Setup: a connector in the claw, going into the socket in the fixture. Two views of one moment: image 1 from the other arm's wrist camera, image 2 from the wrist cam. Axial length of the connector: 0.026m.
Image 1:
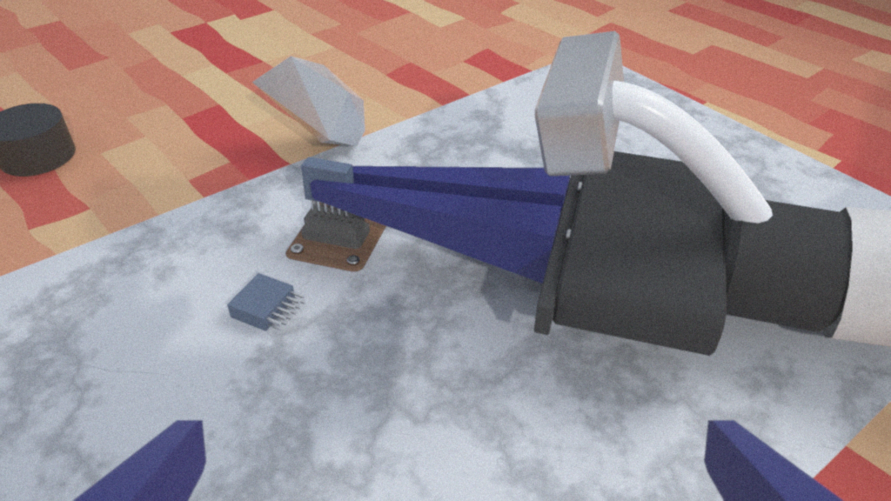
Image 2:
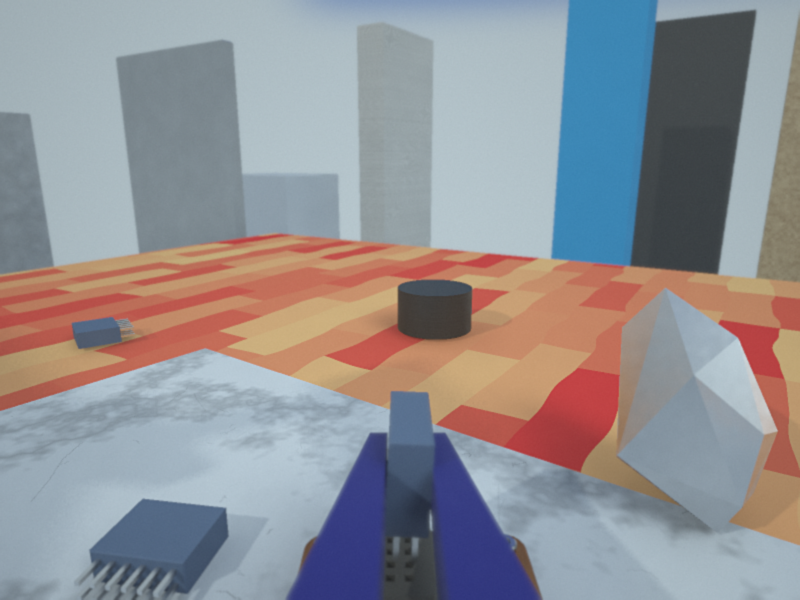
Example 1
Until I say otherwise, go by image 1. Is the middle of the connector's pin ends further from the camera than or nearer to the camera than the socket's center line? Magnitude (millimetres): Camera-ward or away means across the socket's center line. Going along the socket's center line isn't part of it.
further, 1 mm
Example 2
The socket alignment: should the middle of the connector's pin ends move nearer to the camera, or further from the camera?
nearer
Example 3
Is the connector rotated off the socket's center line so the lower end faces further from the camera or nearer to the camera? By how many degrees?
nearer, 2.2 deg
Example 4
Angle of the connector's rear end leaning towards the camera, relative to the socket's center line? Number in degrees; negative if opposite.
-2.2
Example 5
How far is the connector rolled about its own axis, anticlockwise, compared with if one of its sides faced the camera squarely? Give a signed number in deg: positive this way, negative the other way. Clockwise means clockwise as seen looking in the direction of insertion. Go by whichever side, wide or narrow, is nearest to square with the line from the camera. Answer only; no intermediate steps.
-26.4
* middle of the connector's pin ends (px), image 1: (331, 210)
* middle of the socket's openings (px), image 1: (334, 216)
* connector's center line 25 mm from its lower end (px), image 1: (326, 165)
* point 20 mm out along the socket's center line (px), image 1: (329, 182)
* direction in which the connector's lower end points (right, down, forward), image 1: [-0.02, 0.78, 0.63]
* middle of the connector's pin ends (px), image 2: (404, 530)
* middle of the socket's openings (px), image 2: (400, 545)
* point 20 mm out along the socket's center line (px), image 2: (400, 456)
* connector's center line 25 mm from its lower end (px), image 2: (410, 418)
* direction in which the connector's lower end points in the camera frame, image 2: [-0.05, 0.97, 0.25]
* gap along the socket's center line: 3 mm
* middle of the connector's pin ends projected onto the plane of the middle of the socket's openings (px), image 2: (404, 540)
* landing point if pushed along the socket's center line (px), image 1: (331, 214)
